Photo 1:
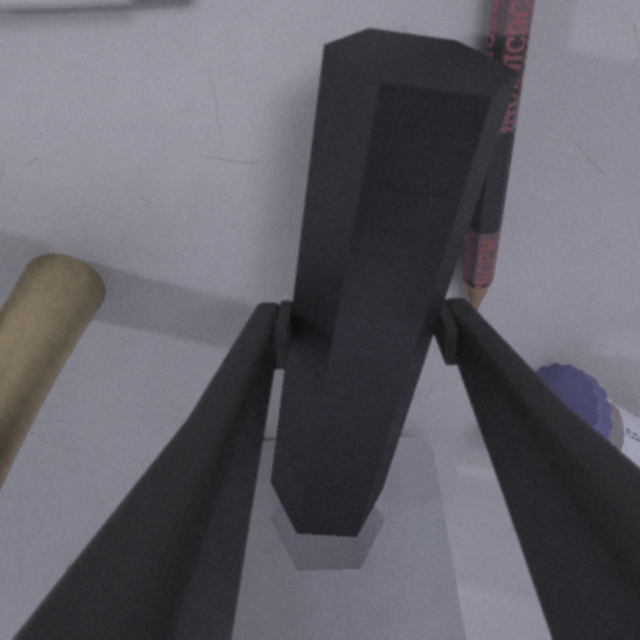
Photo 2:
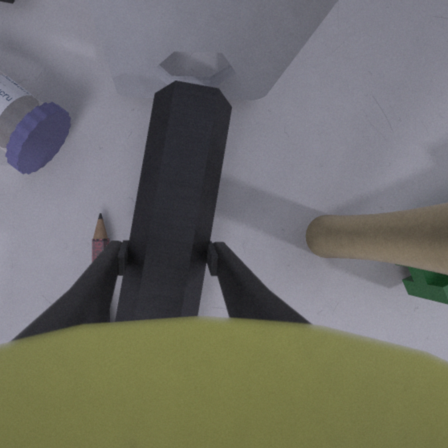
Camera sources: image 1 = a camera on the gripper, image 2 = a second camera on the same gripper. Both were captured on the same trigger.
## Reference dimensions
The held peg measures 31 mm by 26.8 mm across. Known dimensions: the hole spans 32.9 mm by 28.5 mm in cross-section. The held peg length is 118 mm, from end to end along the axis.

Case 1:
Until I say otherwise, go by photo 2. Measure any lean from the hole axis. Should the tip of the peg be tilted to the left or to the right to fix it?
The tip should be tilted to the left.
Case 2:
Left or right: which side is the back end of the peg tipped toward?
Left
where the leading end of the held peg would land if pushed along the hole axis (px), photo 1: (328, 505)
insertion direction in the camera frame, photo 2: [0.01, -1.00, 0.02]
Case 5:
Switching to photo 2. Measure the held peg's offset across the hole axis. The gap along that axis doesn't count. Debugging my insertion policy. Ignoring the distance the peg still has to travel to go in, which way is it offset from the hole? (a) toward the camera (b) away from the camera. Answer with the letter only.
b
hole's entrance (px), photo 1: (328, 516)
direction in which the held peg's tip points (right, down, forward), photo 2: [0.17, -0.99, 0.04]
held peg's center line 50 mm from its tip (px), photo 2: (172, 225)
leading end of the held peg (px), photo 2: (193, 100)
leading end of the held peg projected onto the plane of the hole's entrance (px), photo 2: (193, 76)
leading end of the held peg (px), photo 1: (327, 486)
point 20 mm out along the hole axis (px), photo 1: (326, 474)
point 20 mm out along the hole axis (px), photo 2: (193, 124)
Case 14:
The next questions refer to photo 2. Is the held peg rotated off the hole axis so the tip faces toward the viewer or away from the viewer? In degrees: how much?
away, 1.7°
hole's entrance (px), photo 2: (194, 72)
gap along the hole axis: 0.0094 m
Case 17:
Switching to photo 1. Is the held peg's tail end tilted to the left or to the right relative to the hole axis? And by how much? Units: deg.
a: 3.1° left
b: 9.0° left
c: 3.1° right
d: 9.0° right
d
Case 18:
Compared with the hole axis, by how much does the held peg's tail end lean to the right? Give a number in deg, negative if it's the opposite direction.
+9.0
